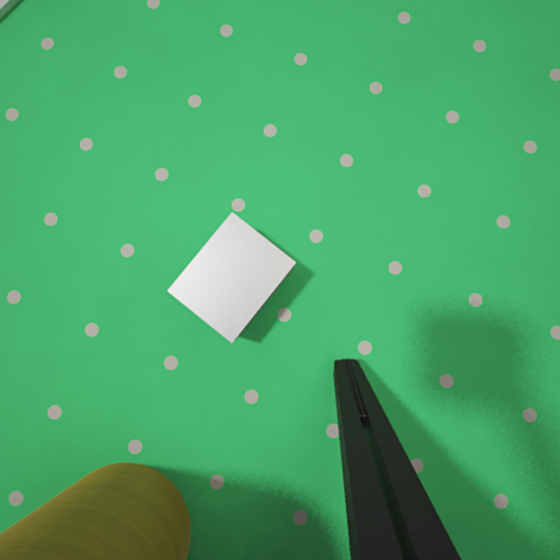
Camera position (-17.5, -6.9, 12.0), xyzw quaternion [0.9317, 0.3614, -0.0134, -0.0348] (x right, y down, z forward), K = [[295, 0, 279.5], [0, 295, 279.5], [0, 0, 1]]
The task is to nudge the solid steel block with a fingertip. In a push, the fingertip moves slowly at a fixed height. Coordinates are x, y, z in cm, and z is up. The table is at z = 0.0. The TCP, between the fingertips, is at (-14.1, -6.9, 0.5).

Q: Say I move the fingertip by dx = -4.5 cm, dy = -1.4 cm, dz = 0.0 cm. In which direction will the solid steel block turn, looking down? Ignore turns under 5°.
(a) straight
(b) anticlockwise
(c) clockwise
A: c

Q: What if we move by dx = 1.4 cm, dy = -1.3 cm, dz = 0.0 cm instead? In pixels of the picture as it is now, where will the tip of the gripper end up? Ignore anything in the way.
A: (349, 414)
